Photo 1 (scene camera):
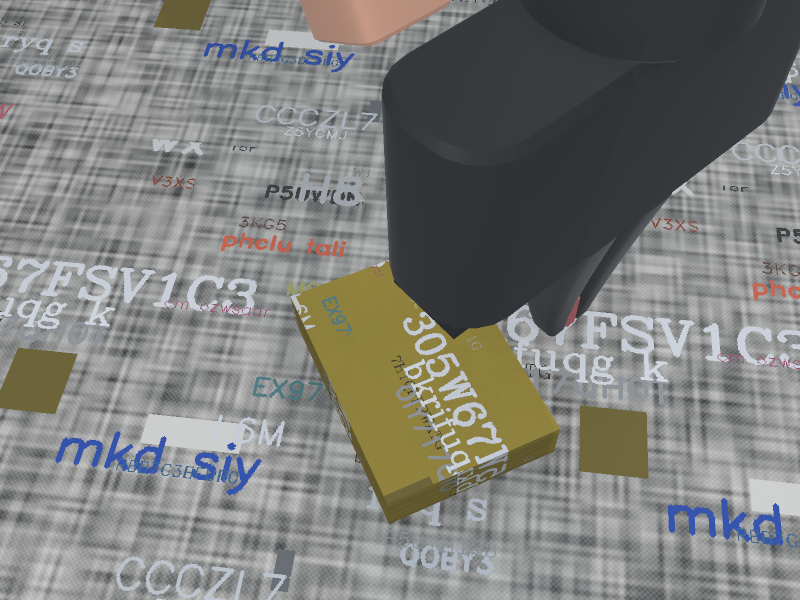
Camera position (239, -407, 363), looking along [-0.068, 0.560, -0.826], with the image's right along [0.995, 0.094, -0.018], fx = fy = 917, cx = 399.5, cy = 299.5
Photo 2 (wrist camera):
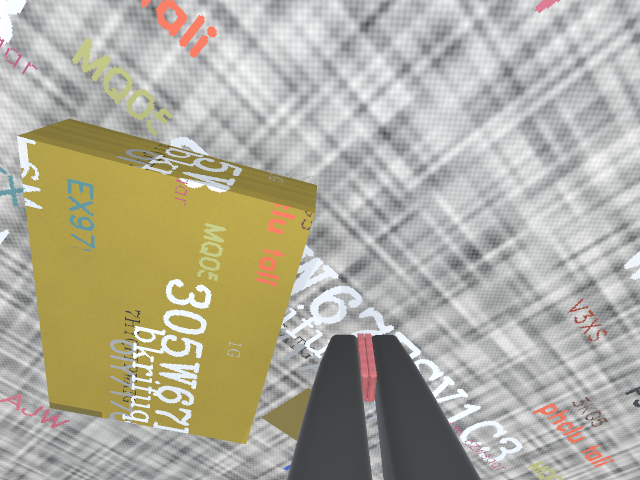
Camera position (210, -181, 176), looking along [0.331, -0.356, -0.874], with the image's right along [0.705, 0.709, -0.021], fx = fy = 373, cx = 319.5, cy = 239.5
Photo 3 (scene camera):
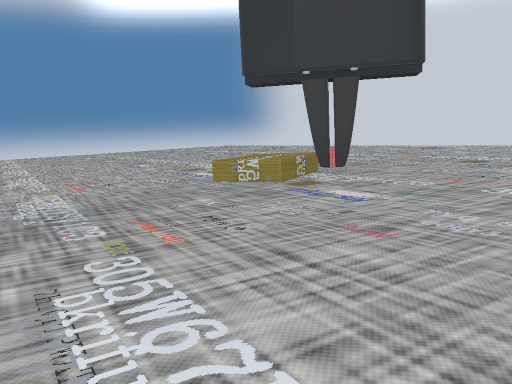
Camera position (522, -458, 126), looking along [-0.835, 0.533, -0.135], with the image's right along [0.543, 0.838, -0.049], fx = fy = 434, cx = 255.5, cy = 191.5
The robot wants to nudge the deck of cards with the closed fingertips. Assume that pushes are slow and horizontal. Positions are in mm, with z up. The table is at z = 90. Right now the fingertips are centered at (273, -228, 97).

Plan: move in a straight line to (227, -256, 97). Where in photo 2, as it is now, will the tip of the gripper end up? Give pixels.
(172, 306)

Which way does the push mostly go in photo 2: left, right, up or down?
left

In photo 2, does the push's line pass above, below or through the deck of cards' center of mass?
Through it

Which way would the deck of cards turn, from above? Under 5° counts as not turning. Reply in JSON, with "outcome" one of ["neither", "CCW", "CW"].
{"outcome": "neither"}

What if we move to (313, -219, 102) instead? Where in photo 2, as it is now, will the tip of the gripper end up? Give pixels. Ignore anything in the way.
(475, 412)

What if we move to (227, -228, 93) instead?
(241, 238)

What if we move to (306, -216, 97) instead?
(466, 382)

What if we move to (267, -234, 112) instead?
(335, 386)
